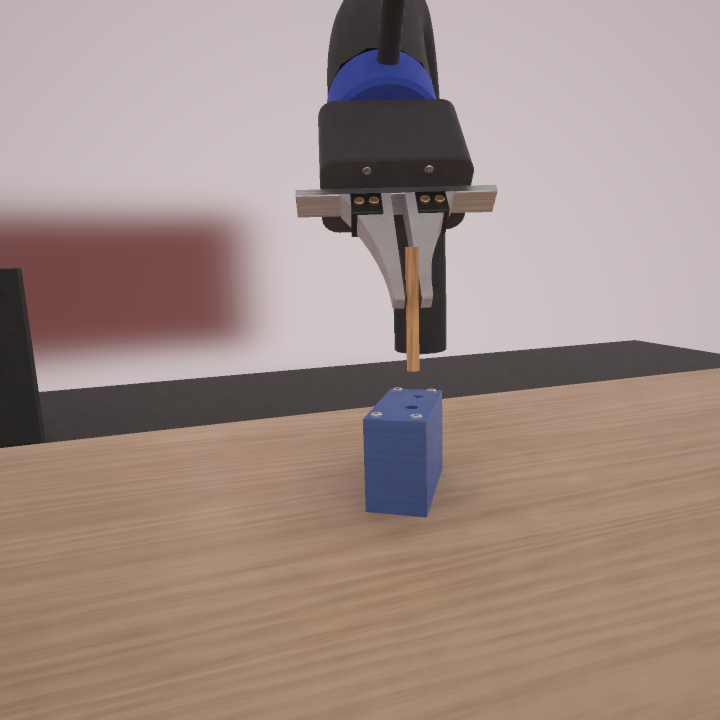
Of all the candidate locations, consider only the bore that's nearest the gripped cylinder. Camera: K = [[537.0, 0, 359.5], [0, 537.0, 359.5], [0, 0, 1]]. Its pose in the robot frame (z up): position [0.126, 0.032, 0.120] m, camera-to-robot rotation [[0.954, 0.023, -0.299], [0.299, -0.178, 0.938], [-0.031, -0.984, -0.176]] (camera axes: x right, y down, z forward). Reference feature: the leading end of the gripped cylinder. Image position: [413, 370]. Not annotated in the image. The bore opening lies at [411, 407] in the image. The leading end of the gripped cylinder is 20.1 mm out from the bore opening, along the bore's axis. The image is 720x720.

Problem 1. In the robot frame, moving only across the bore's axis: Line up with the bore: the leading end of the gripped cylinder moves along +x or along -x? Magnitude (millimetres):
2.0 mm -x

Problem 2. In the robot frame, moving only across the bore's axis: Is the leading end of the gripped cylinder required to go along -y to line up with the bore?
No

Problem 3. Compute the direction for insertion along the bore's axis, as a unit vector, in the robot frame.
[0.00, 0.00, -1.00]

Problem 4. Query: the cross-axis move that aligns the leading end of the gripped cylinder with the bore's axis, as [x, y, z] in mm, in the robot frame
[-2.0, 3.9, 0.0]

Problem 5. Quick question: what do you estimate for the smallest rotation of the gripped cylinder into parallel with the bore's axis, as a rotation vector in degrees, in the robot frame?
[0, 0, 0]
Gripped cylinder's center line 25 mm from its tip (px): [412, 320]
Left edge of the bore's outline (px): [405, 407]
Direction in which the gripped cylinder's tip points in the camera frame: [0.03, 0.98, 0.17]
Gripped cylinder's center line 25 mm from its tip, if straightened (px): [412, 320]
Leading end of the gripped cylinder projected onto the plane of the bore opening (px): [413, 409]
